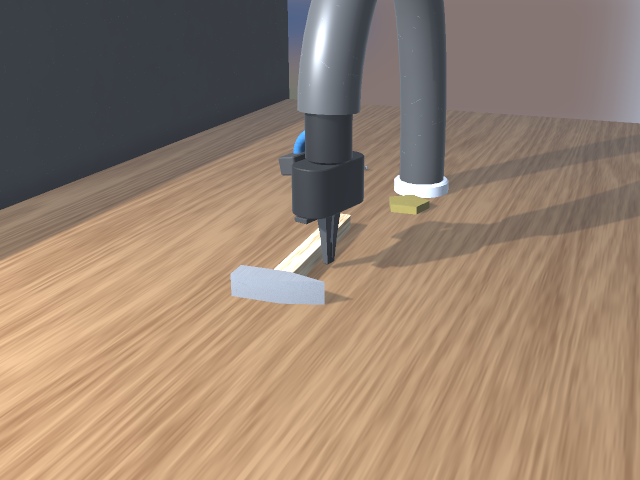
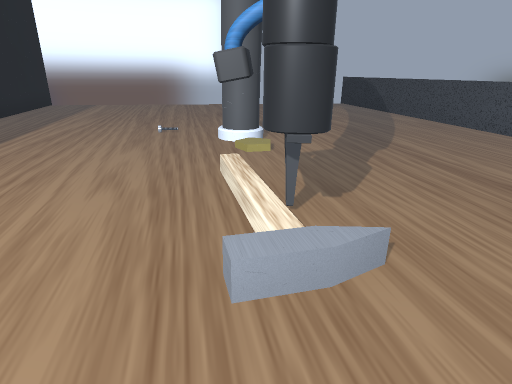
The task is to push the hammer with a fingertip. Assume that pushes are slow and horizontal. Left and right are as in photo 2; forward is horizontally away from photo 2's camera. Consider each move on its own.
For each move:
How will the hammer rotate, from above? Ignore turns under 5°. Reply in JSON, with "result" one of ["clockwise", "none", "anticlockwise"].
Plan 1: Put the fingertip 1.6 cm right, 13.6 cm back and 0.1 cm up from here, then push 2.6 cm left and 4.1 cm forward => {"result": "none"}
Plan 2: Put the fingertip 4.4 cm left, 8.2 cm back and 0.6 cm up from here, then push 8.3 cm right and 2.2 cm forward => {"result": "clockwise"}
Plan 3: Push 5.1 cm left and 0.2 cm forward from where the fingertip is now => {"result": "anticlockwise"}
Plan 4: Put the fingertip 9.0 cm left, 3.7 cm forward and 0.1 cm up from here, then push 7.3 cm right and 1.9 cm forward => {"result": "clockwise"}
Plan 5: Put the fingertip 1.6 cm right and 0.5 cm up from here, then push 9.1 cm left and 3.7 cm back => {"result": "anticlockwise"}
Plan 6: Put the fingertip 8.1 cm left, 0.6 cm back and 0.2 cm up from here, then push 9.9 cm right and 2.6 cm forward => {"result": "clockwise"}
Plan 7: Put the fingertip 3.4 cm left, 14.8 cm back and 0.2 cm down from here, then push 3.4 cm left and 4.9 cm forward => {"result": "clockwise"}
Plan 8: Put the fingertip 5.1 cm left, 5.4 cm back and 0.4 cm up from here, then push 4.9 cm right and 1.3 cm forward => {"result": "clockwise"}
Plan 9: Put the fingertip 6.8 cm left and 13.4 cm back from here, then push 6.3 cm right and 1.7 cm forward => {"result": "anticlockwise"}
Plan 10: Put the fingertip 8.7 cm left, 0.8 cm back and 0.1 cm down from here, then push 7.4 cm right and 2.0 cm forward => {"result": "clockwise"}
